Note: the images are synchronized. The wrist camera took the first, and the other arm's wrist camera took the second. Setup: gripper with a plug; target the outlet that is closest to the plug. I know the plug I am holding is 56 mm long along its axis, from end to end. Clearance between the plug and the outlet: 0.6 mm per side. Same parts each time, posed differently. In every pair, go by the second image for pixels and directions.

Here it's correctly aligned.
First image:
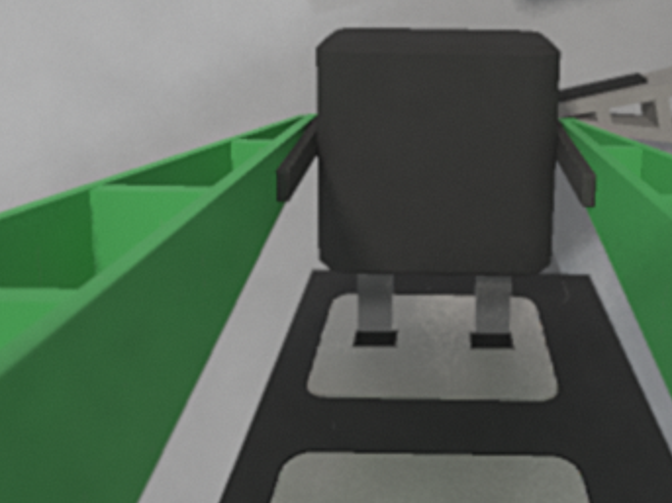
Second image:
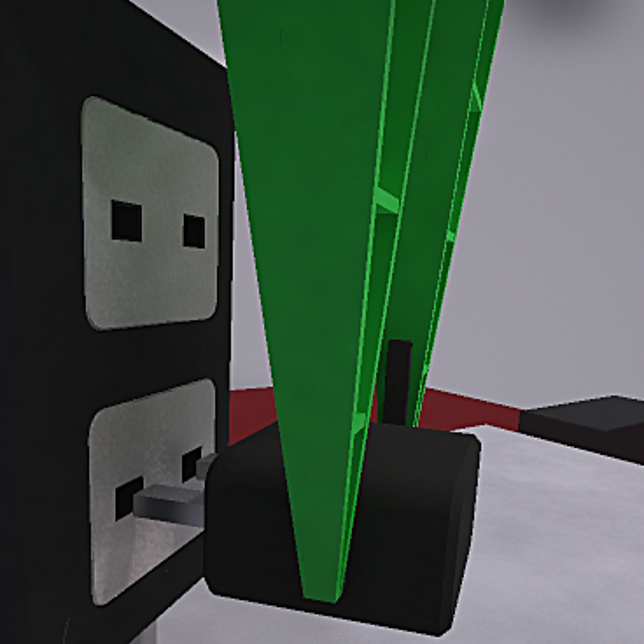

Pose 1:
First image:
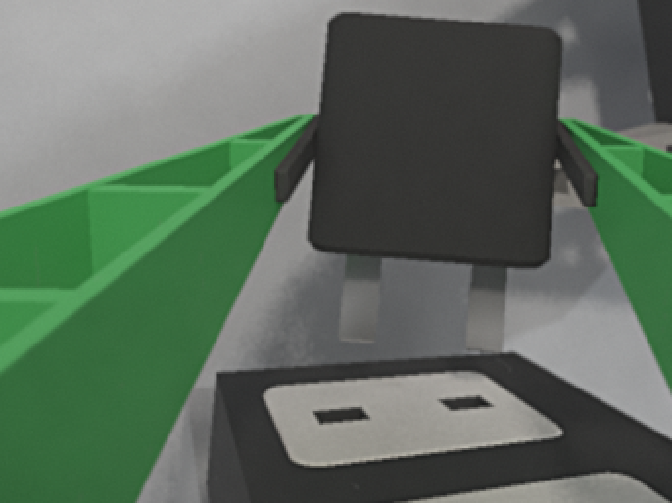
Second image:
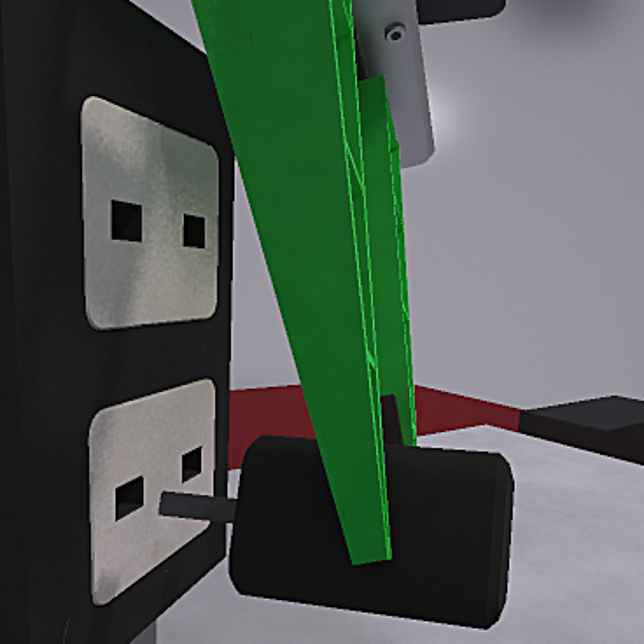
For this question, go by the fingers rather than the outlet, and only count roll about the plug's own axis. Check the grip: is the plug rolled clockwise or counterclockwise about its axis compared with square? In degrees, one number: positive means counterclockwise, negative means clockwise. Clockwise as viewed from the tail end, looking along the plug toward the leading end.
0
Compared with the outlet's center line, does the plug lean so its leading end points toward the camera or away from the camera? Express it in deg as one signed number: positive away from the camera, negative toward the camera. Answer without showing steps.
+2
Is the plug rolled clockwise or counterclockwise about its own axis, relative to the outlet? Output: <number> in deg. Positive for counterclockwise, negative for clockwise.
-22
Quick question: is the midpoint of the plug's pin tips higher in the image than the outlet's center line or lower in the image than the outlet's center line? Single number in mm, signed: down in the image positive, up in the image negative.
+4.0
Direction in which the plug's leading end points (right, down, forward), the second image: [-0.97, -0.06, 0.24]

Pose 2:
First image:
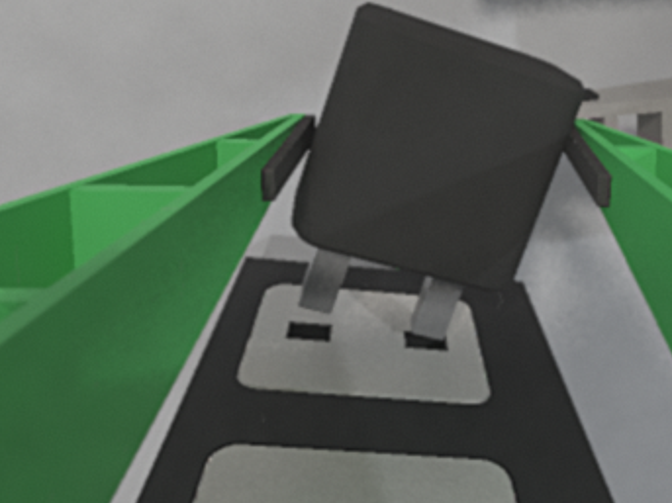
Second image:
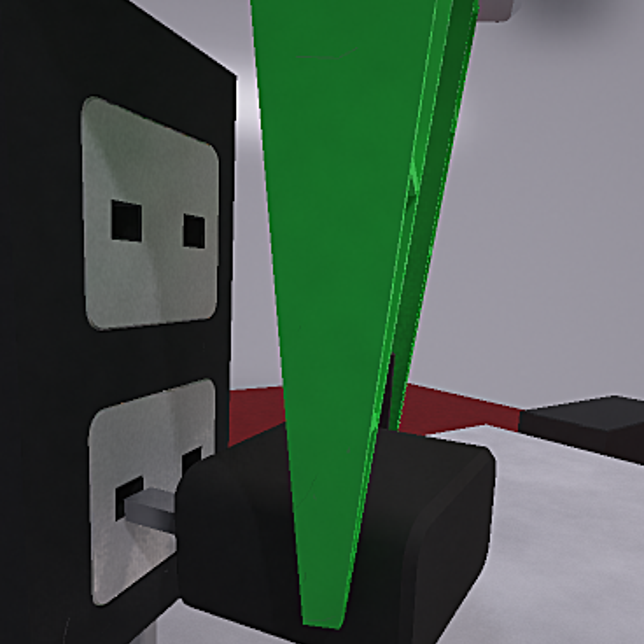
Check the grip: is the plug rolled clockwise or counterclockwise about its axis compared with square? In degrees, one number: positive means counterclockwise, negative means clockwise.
+9
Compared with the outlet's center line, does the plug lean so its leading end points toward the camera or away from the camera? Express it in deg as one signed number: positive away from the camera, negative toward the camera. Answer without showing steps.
+11
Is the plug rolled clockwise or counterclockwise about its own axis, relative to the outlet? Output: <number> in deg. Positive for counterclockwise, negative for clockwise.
+4
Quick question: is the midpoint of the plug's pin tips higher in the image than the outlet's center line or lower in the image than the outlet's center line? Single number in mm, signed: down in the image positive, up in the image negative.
+0.1
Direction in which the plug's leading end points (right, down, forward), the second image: [-0.90, -0.15, 0.40]
